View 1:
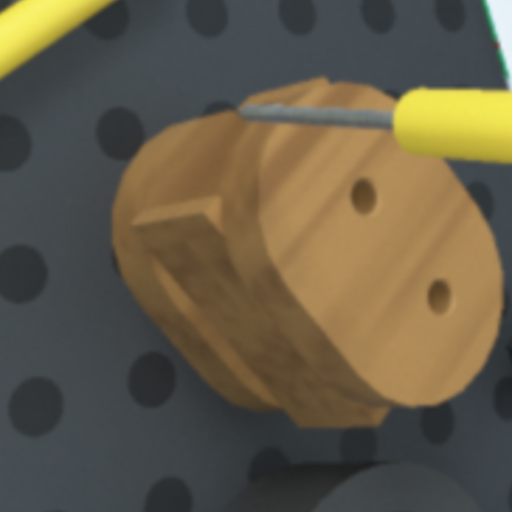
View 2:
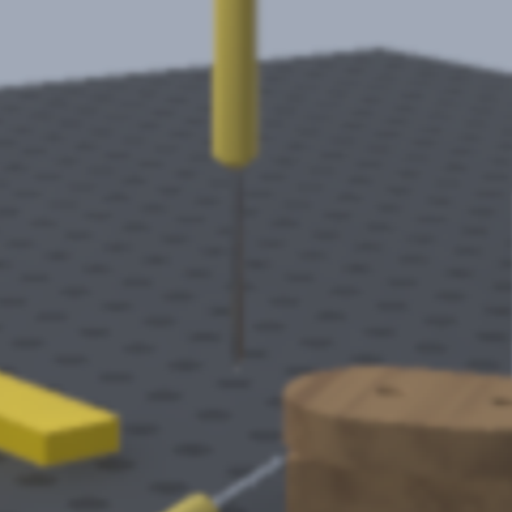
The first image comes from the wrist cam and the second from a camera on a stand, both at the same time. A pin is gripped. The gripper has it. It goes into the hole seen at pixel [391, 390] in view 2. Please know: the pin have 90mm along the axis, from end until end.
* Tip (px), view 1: (237, 112)
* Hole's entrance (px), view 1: (366, 197)
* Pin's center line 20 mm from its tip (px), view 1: (337, 118)
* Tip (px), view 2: (236, 371)
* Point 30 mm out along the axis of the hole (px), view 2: (393, 188)
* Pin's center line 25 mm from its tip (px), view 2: (236, 213)
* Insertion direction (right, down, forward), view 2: [0.00, 1.00, 0.09]
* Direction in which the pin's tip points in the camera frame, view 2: [0.01, 0.95, 0.30]
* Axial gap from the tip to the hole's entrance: 3.4 mm
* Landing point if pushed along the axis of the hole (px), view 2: (236, 394)
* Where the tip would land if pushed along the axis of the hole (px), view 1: (219, 117)
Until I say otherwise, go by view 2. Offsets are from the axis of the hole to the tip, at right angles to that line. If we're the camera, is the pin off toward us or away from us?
toward us
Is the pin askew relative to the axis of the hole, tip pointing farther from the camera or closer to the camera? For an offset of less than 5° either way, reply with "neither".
Farther
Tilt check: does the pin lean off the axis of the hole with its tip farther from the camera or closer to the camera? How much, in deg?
13° farther
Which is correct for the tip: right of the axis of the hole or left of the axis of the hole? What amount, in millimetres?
22.5 mm left
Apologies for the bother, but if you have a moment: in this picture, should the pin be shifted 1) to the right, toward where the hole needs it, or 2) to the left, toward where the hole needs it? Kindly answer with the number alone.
1
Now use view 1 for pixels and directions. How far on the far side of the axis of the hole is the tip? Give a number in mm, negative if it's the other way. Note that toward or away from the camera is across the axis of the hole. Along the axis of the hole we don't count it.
-18.9
